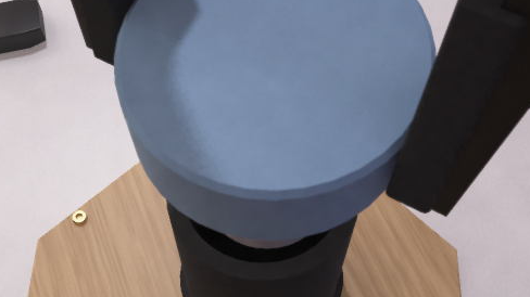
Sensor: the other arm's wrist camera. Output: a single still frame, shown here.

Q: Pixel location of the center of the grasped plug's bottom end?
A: [266, 190]
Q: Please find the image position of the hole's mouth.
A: [262, 191]
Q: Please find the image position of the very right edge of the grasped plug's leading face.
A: [329, 191]
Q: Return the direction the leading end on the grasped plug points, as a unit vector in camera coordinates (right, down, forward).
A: [0.06, 0.32, 0.95]
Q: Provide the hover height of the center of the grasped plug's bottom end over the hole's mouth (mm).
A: 1.5 mm
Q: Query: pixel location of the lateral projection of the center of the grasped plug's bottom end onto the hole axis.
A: [262, 187]
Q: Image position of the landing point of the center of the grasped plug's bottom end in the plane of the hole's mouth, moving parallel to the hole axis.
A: [266, 194]
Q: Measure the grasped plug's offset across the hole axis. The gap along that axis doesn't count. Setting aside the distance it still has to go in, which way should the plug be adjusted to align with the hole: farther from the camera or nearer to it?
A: Farther
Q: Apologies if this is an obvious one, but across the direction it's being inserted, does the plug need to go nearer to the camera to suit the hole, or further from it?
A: further
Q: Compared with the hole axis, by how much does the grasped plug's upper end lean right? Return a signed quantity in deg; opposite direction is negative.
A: 0
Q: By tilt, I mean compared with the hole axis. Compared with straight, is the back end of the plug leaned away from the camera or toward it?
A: Toward the camera
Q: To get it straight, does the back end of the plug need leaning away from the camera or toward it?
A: Away from the camera
